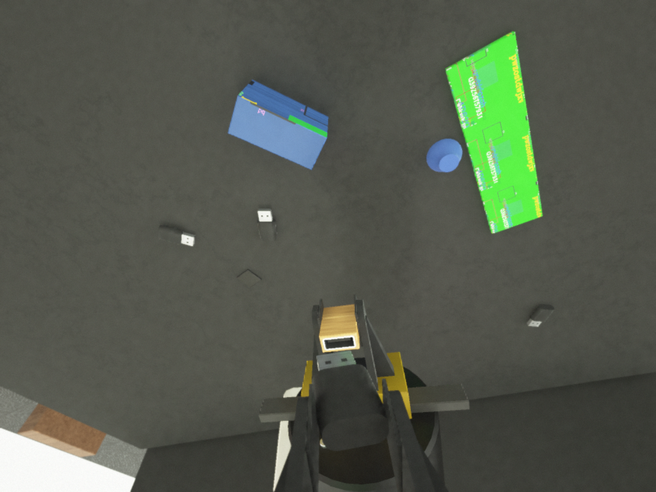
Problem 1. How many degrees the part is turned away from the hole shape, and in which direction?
4.8° clockwise

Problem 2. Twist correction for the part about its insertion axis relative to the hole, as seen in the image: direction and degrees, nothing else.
counterclockwise 4.8°

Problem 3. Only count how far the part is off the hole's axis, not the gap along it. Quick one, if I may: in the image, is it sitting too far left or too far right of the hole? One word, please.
left

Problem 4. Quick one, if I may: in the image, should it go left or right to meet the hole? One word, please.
right

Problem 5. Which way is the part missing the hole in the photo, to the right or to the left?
It's missing it to the left.

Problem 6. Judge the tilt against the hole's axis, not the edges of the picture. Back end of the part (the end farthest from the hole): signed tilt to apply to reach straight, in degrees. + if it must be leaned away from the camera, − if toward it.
11.3°

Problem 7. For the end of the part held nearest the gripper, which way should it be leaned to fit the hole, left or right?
left

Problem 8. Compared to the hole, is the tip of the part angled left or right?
Left.

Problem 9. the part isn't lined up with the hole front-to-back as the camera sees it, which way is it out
forward, toward the camera
